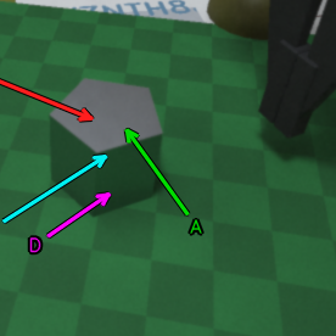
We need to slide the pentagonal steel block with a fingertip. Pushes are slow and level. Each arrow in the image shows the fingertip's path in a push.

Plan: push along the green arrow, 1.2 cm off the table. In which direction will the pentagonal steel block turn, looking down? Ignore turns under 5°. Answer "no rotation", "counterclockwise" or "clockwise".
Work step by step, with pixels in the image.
The push goes from [187, 213] to [127, 130].
In the image, it goes mostly up.
The center of mass is at [105, 145]. Projected to the push's height, it's at [105, 150].
The push's line passes right of the center of mass.
Pushing up, right of the center of mass, turns it counterclockwise.
Answer: counterclockwise
